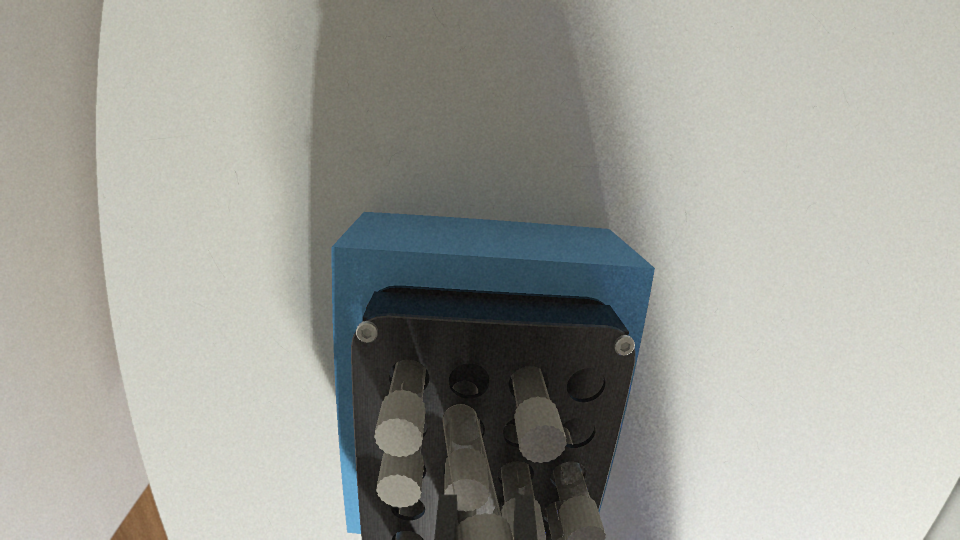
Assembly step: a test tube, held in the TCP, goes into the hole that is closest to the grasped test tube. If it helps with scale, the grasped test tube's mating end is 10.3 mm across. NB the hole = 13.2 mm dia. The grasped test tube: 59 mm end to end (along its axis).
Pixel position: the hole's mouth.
(469, 381)
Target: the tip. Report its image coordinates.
(459, 416)
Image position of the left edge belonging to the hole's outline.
(448, 381)
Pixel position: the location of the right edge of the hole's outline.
(489, 381)
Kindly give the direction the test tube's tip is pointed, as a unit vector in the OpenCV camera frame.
[-0.16, -0.36, 0.92]
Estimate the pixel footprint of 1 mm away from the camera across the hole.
2.7
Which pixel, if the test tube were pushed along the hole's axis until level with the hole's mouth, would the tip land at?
(459, 390)
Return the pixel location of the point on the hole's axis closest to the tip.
(470, 407)
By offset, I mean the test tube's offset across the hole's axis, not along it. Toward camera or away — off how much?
3 mm away from the camera.
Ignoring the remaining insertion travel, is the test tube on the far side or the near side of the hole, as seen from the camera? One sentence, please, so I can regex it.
It is on the far side.
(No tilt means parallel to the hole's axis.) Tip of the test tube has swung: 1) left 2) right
1
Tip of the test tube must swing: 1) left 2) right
2
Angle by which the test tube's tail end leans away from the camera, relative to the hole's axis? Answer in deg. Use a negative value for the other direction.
4.3
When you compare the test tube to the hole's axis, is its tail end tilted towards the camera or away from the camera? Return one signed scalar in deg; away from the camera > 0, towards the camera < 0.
4.3
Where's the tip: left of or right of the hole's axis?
left
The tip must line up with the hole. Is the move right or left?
right
